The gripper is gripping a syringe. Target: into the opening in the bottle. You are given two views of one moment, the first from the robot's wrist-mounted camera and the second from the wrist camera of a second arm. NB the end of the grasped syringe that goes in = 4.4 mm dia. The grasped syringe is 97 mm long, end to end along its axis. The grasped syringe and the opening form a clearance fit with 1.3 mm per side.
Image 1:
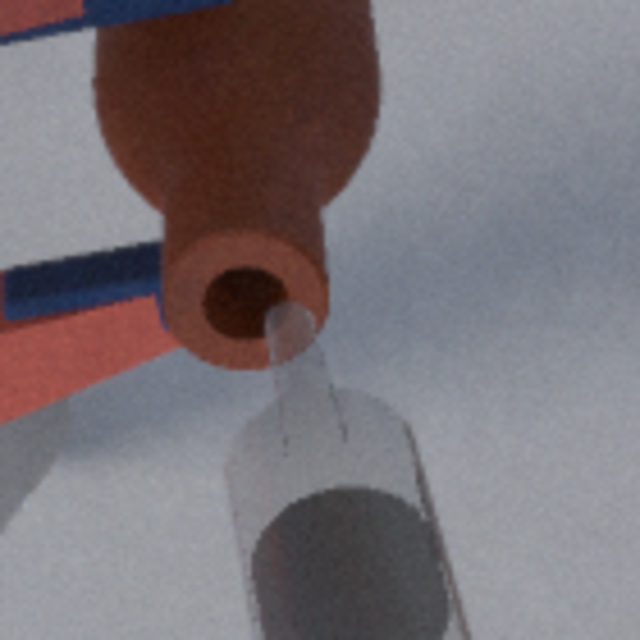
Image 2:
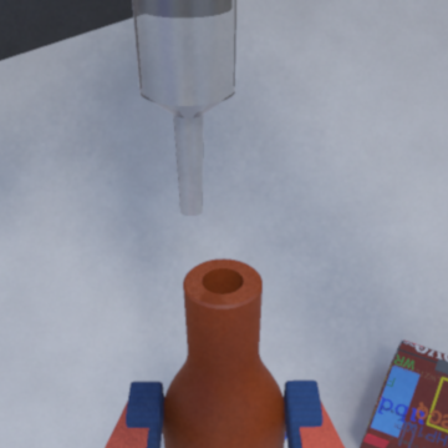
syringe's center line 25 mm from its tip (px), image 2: x=185, y=31
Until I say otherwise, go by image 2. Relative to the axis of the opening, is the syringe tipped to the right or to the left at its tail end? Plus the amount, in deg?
right, 1 degree
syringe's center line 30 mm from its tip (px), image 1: x=348, y=583
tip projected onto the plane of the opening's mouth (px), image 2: x=194, y=267
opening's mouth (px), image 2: x=222, y=280
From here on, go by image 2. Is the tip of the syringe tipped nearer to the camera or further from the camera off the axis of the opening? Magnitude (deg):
nearer, 5 degrees
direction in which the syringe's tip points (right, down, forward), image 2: [0.00, 0.75, 0.66]
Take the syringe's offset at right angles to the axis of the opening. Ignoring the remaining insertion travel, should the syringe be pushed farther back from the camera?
No.
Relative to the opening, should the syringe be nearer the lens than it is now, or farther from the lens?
Nearer
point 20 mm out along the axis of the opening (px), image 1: x=252, y=457
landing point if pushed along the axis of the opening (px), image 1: x=283, y=244
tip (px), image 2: x=191, y=210
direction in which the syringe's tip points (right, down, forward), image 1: [-0.15, -0.67, 0.73]
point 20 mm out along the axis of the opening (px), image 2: x=221, y=167
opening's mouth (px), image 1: x=246, y=304
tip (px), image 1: x=289, y=322
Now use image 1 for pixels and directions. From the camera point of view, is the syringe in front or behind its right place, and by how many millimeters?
In front, 5 mm
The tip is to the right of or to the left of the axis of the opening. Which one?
right
